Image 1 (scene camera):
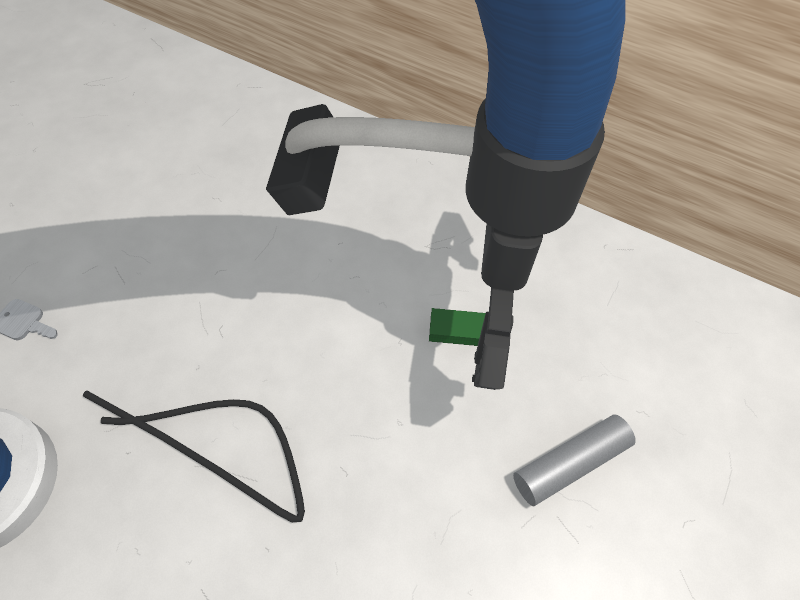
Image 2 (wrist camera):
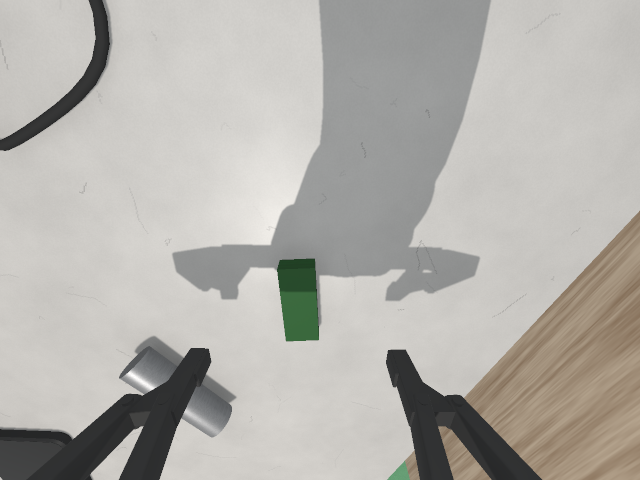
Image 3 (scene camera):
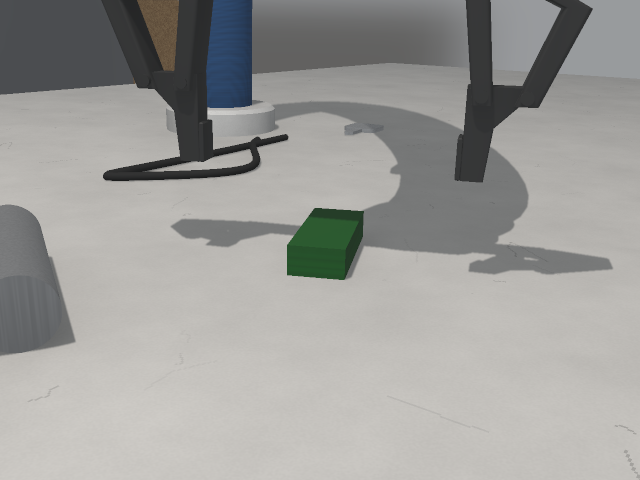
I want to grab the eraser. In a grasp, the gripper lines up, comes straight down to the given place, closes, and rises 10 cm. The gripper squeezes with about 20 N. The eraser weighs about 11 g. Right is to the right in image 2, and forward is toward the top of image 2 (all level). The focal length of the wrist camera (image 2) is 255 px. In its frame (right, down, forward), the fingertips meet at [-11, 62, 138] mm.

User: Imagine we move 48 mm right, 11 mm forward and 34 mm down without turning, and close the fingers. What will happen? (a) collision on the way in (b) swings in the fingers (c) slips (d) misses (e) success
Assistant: a
